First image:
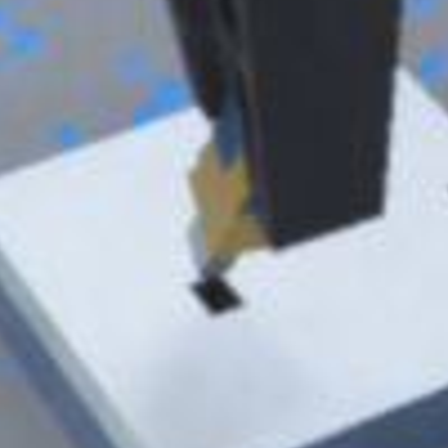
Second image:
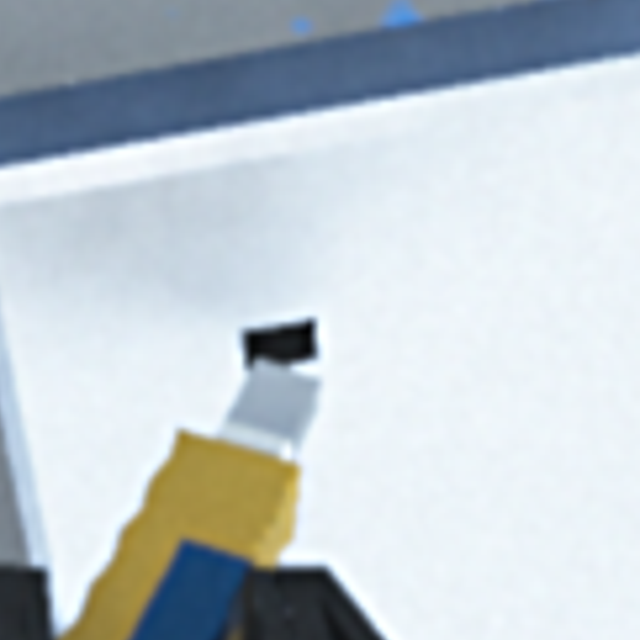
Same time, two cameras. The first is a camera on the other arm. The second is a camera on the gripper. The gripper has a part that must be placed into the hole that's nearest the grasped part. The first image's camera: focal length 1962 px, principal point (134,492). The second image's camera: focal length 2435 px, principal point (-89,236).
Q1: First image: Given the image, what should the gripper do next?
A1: Swing the part's tail end 14.1° to the left and 24.6° away from the viewer, pivoting on its tip. Turn it 10.9° anticlockwise, as seen from its tail end. Shift the part 0.9 mm to the right and 0.8 mm away from the viewer. Then guide it straight in.
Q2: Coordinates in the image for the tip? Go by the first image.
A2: (206,254)
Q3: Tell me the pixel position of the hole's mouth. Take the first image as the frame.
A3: (216,295)
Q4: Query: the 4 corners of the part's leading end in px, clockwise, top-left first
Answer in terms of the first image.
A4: (185,234), (216,229), (228,274), (197,279)
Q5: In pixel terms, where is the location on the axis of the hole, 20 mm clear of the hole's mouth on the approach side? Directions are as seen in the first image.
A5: (215,127)
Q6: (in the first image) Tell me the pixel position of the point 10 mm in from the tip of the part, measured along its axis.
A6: (233,209)
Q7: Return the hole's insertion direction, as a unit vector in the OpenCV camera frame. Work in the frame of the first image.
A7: [0.04, 0.66, 0.75]
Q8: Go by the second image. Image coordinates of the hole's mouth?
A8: (280,346)
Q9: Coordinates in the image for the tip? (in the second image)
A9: (288,384)
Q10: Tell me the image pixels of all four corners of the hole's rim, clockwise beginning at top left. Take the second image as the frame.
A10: (239,330), (315,317), (321,361), (245,374)
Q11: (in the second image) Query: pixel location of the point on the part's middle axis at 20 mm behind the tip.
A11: (179,592)
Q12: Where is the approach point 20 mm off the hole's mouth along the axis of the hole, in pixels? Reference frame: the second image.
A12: (332,536)
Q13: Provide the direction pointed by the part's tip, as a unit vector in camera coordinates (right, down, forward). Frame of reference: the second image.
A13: [0.43, -0.57, 0.70]
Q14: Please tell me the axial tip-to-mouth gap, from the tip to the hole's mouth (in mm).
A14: 5.9 mm
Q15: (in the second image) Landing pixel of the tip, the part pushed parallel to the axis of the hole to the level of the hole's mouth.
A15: (273,332)
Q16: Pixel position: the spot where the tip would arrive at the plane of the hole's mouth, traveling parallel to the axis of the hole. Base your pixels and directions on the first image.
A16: (207,301)
